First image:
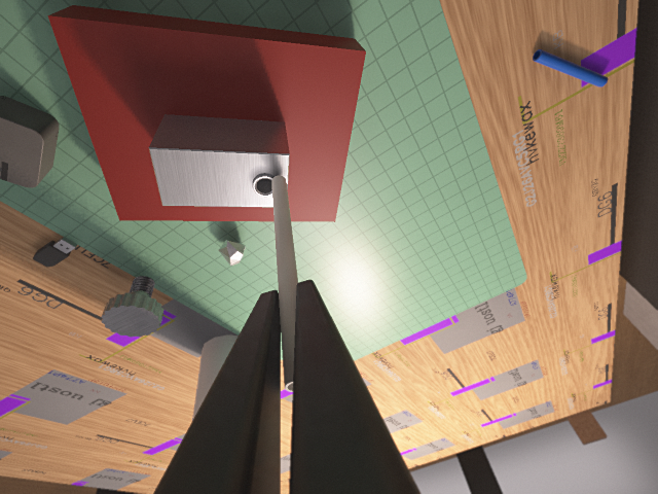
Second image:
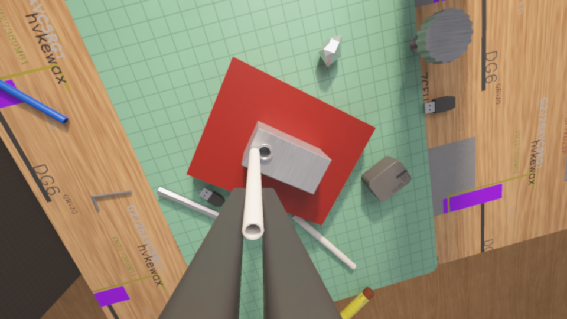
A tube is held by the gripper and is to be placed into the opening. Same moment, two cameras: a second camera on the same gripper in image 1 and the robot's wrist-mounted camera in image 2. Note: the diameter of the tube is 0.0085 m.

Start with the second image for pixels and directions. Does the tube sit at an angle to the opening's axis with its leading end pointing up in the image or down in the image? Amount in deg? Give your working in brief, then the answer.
Leading end at (254, 152)
50 mm back along its center line: (254, 171)
If it were straight, that would be at (254, 171)
The difference has a component of 0.0 px up in the image
At about 1.41 px/mm, that's 0.0 / 1.41 = 0.0 mm
Its rear end leans asin(0.0 / 50) = 0° that way
Final answer: 0°
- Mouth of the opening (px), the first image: (265, 186)
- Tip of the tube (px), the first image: (279, 181)
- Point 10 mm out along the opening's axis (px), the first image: (265, 196)
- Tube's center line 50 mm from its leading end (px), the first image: (284, 238)
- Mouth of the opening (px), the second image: (264, 152)
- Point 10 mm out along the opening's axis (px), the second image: (265, 155)
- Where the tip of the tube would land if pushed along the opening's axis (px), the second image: (254, 152)
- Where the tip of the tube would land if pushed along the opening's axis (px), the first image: (279, 181)
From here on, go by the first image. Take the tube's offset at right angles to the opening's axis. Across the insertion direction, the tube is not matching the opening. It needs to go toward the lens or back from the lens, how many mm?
Back from the lens, 3.2 mm.
